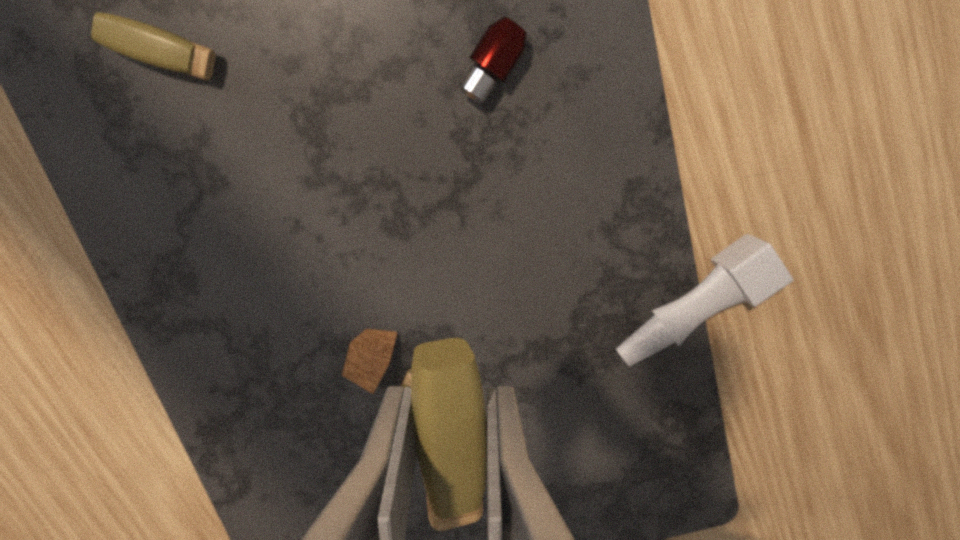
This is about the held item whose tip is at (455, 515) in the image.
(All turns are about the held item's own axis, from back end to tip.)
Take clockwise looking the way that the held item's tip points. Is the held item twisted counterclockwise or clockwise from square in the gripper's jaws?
counterclockwise
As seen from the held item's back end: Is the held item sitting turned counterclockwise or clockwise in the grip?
counterclockwise
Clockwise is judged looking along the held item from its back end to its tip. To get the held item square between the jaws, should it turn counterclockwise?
no
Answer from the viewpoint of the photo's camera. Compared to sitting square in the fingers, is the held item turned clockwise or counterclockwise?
counterclockwise
